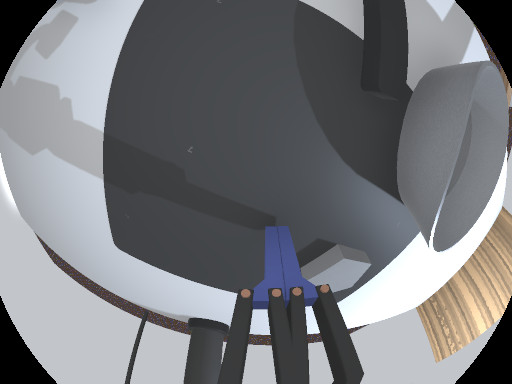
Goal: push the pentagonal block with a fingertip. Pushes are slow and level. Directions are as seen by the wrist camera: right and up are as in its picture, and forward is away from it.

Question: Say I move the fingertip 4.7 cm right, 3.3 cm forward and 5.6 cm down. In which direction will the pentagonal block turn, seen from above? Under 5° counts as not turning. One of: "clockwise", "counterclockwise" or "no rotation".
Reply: counterclockwise
